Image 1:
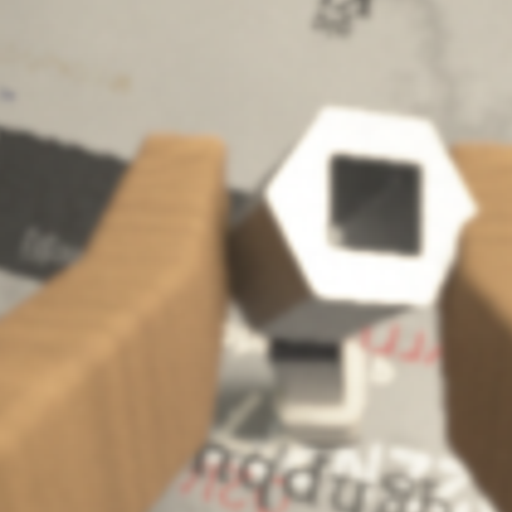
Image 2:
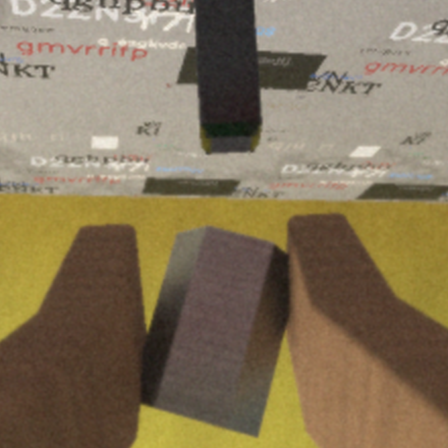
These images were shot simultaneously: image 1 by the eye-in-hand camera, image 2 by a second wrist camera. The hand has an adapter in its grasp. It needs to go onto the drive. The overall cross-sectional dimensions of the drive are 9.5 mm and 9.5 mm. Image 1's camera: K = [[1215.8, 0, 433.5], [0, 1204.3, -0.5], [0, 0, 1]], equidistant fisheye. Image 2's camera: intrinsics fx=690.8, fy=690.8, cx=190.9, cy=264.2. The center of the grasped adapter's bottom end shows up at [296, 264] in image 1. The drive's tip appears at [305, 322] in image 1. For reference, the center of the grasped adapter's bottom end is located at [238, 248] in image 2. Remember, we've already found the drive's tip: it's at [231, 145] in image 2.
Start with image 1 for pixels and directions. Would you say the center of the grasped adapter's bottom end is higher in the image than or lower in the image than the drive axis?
Higher

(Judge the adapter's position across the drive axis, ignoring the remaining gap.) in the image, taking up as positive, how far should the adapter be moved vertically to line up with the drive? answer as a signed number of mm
-4.0 mm

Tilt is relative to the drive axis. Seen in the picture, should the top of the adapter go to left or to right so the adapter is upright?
left

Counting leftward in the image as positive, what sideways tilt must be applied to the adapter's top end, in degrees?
18.0°

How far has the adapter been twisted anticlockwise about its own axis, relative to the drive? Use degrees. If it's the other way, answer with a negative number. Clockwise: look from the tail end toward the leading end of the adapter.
+0.3
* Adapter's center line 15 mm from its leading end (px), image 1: [336, 234]
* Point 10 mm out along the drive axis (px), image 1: [301, 308]
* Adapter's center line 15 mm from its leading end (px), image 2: [213, 341]
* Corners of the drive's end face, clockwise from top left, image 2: [205, 136], [257, 133], [254, 153], [206, 156]
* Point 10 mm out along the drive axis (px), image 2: [234, 206]
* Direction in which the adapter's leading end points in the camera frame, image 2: [0.27, -0.94, 0.21]
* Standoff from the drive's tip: 15.5 mm
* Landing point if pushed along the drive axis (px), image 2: [233, 155]
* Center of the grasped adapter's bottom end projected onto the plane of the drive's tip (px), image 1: [302, 291]

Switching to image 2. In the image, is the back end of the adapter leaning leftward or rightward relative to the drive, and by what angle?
Leftward, 18.0°

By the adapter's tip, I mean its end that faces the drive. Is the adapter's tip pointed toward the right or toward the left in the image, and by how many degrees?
Toward the right, 18.0°

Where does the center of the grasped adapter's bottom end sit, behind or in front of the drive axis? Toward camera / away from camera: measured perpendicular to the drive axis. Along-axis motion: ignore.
Behind
